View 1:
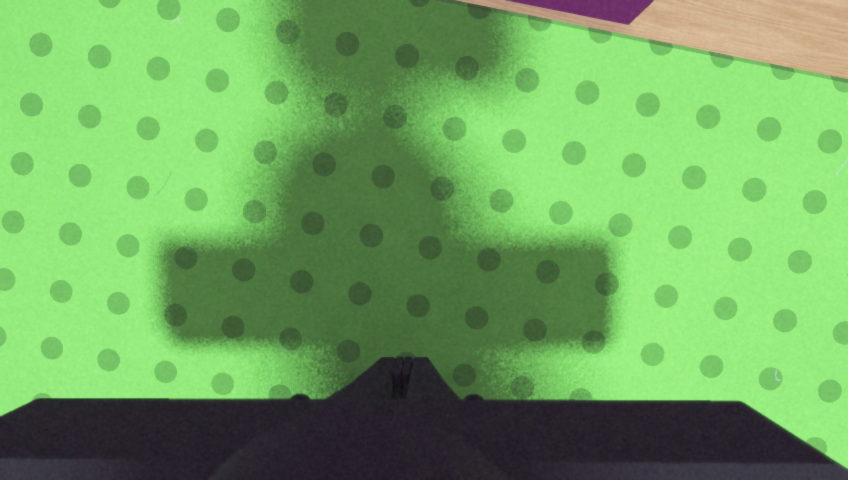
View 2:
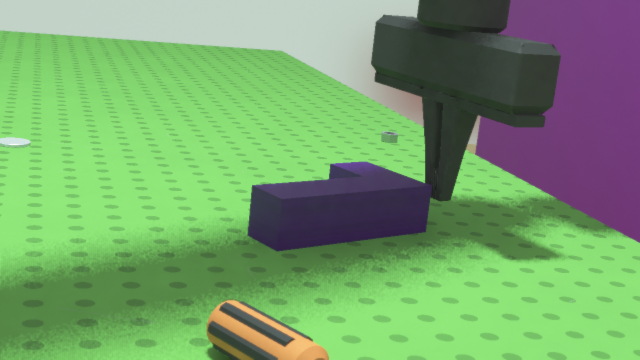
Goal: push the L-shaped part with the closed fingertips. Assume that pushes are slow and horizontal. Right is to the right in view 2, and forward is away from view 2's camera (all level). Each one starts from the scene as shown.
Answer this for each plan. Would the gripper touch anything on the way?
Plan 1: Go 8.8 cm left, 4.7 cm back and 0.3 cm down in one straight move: Yes
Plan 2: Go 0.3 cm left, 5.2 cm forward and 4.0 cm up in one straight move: No
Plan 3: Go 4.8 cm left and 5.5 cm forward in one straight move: No
